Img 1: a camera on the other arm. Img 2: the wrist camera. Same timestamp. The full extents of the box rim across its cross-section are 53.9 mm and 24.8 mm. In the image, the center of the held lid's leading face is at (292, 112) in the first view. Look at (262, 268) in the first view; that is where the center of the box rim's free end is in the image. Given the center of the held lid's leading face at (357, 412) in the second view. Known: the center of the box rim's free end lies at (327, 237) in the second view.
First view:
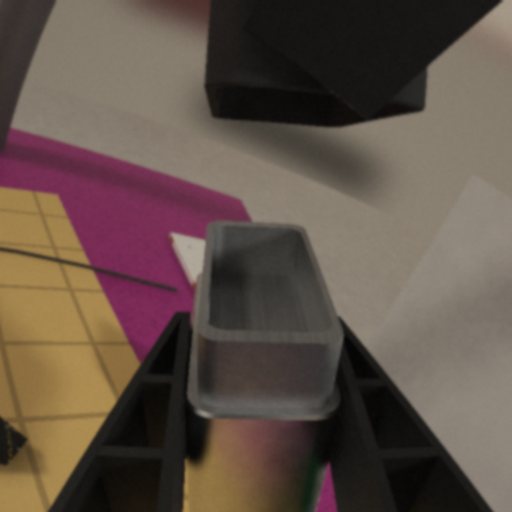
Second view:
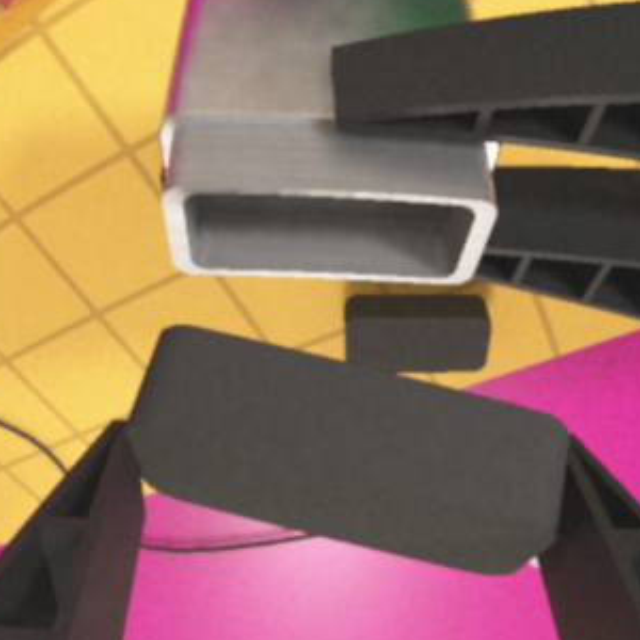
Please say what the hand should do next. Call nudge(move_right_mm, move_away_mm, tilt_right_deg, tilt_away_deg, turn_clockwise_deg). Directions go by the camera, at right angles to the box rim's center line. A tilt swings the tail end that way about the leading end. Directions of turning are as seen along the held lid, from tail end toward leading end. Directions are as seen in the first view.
nudge(-3.1, 4.1, 1, -13, 0)
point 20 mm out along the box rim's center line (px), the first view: (270, 175)
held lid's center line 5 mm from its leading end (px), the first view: (294, 85)
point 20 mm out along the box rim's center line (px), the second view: (326, 340)
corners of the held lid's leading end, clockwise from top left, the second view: (154, 315), (582, 420), (518, 491), (177, 407)
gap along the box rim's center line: 33.1 mm
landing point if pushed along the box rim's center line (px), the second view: (355, 229)
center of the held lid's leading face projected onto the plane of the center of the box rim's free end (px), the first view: (276, 278)
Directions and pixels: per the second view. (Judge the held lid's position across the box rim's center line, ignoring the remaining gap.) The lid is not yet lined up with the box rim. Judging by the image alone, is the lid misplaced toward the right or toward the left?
Toward the right
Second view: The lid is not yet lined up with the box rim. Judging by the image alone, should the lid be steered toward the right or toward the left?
Toward the left
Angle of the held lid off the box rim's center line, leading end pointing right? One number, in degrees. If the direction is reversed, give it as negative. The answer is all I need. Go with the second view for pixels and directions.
+13
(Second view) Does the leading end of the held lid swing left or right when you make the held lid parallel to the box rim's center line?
left
